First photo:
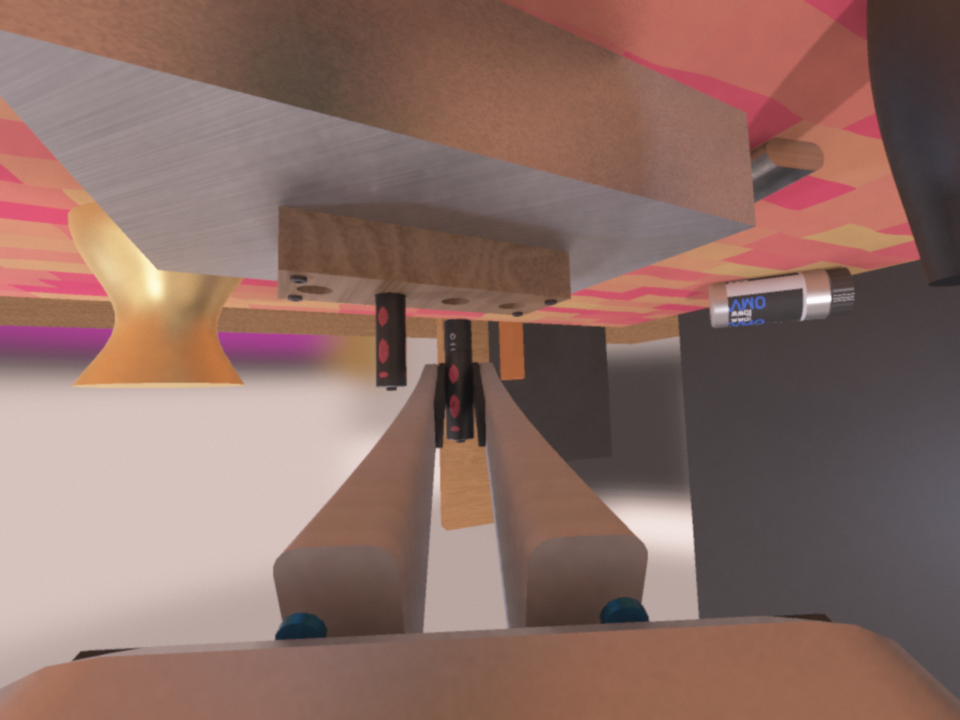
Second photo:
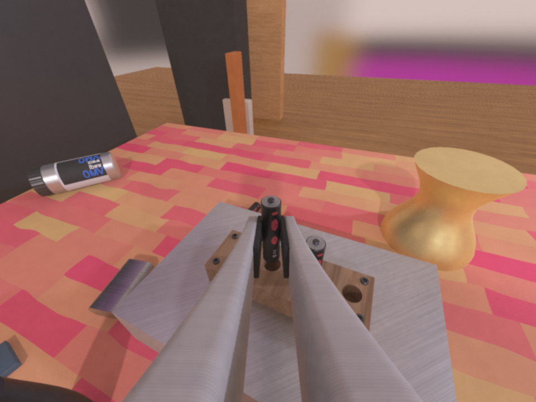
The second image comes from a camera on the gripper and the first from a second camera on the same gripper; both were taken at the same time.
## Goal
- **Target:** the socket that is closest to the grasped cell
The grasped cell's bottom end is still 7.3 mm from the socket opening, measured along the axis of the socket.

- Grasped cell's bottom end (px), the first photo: [457, 320]
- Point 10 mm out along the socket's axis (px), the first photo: [456, 327]
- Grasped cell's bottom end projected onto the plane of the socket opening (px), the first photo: [457, 301]

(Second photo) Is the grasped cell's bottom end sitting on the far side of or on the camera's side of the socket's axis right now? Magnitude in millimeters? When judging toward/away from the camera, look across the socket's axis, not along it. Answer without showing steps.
Far side, 0.3 mm
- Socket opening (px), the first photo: [455, 301]
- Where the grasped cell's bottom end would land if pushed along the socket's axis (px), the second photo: [271, 263]
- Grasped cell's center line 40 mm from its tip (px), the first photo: [460, 427]
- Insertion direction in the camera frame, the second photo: [0.02, 0.78, 0.62]
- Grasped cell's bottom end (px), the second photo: [271, 256]
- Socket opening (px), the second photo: [272, 263]
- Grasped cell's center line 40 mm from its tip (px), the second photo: [271, 207]
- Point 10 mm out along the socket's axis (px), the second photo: [272, 254]
